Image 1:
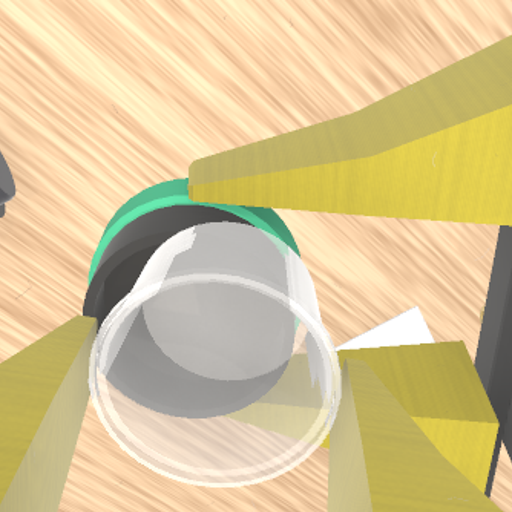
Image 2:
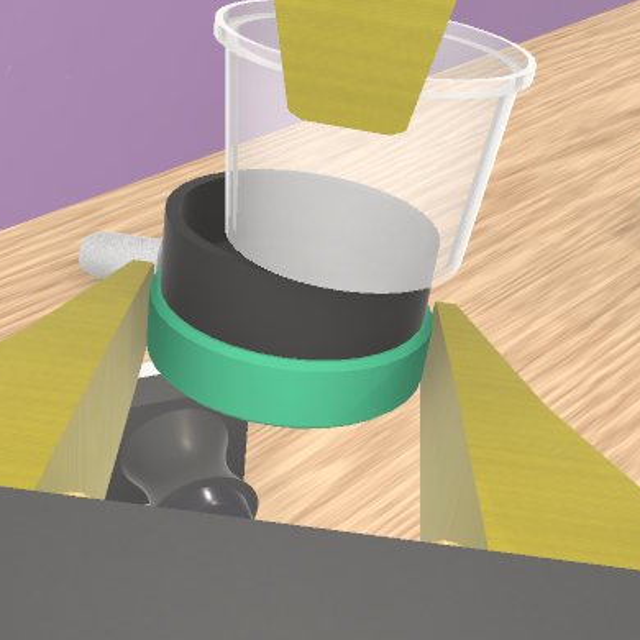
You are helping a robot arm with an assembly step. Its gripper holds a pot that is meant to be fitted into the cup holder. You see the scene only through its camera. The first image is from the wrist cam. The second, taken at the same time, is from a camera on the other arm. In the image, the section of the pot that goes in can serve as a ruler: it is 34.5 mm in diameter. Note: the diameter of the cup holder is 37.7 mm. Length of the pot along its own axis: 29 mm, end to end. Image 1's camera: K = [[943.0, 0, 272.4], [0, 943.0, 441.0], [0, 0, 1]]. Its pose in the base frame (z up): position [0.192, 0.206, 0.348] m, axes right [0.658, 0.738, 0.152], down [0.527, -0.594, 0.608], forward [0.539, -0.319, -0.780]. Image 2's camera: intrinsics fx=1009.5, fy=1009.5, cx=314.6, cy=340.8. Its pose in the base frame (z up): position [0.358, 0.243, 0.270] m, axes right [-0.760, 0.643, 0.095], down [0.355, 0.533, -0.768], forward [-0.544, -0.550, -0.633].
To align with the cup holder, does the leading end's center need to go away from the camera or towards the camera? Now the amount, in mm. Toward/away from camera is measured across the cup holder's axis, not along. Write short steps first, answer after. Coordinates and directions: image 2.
Image 2: leading end at [343, 239], cup holder at [304, 218]
Image 1: leading end at [227, 306], cup holder at [188, 330]
Let g be the gap along the axis, d the offset away from image 2's camera, and s the offset to the right in image 2
s ≈ 6.3 mm
In image 2 it looks -2.2 mm out along the axis: 0.93 g + 0.37 d - 0.01 s = -2.2
In image 1 it looks 6.2 mm across the axis (right is positive): -0.98 d - 0.18 s = 6.2
Solving: g = 0.7 mm, d = -7.5 mm
Final answer: Away, 7.5 mm
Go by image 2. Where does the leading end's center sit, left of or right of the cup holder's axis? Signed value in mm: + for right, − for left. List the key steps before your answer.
Leading end at [343, 239], cup holder at [304, 218]
Gap along the axis ≈ 0.6 mm
Pushed straight in, it lands at [343, 243]
Its miss has a component of 42.4 px right
Scale that way ≈ 6.72 px/mm
Offset = 42.4 / 6.72 = 6.3 mm
Final answer: 6.3
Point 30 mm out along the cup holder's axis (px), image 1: [170, 417]
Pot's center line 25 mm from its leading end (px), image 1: [216, 375]
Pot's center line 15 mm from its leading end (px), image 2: [359, 139]
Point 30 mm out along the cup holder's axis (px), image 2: [331, 16]
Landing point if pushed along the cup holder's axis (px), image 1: [227, 304]
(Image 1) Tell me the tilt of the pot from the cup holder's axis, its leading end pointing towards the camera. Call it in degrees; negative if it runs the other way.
0
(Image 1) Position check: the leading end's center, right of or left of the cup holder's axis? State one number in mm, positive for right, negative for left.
6.5
